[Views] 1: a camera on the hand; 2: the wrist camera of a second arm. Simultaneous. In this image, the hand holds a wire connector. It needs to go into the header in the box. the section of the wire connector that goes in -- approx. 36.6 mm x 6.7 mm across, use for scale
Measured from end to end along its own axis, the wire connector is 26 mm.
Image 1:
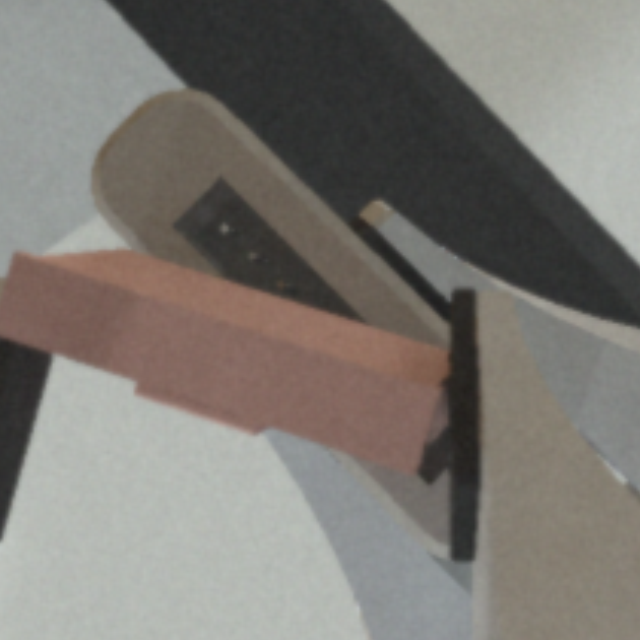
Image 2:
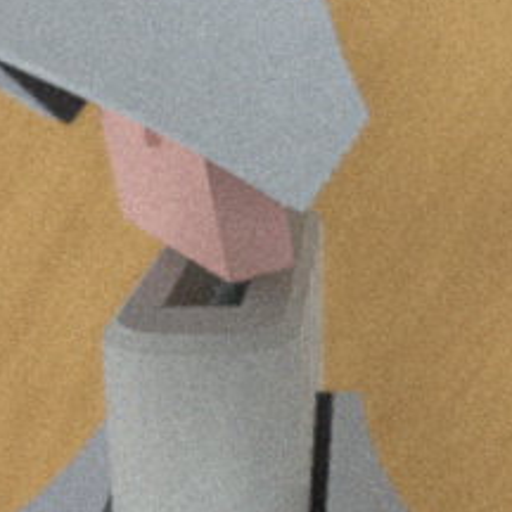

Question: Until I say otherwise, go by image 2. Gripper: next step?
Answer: Swing the wire connector's back end 9° right, pivoting on its leading end. Turn it 27° clockwise, as seen from its back end. Shift the wire connector 3 mm right and 3 mm to the near side. Then slide it straight in.
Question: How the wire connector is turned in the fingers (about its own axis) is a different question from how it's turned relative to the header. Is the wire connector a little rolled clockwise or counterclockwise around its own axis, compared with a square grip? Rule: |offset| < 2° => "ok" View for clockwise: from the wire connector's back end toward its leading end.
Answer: clockwise
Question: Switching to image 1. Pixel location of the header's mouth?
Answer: (321, 327)
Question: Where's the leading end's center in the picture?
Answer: (283, 333)
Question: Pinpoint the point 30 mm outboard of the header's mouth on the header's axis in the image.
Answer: (270, 303)
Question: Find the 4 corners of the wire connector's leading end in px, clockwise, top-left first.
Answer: (125, 248), (468, 357), (449, 422), (108, 310)
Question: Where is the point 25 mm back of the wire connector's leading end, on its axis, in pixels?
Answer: (211, 359)
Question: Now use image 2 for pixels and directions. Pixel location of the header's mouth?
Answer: (225, 256)
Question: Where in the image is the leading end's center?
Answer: (199, 240)
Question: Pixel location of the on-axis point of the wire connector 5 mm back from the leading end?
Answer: (189, 194)
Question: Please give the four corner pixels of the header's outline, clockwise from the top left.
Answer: (214, 218), (273, 218), (241, 307), (161, 306)
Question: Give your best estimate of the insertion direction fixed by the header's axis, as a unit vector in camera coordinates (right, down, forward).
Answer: [0.01, 0.95, 0.31]
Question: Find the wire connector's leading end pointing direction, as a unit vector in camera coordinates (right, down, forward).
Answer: [0.17, 0.93, 0.34]
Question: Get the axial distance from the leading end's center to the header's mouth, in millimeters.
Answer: 1 mm
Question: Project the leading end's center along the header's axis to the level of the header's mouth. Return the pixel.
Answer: (199, 250)
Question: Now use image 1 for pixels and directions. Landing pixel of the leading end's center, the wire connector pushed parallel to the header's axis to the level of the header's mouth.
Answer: (285, 334)
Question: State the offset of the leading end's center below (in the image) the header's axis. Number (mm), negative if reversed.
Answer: 1
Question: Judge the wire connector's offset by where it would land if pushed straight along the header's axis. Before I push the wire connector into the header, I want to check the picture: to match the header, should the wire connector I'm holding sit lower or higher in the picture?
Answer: higher
